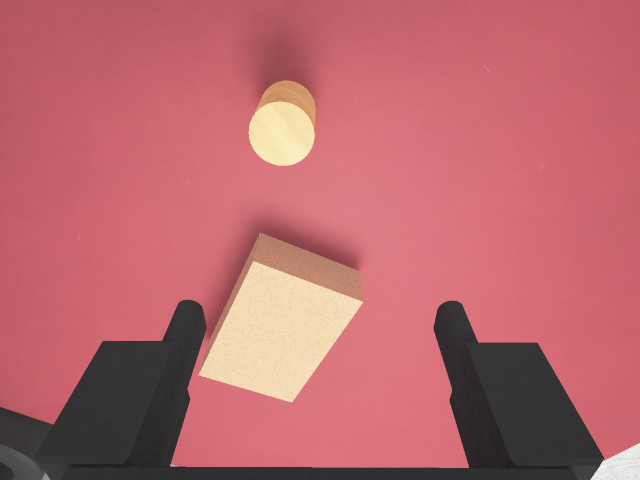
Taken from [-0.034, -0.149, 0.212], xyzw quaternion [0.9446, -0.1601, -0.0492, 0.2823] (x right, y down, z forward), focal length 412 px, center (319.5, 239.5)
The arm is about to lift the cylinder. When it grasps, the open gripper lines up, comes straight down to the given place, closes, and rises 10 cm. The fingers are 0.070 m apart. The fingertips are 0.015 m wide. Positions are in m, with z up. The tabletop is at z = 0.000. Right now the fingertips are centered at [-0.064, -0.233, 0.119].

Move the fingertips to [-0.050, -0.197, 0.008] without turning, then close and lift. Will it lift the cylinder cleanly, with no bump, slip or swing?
Yes
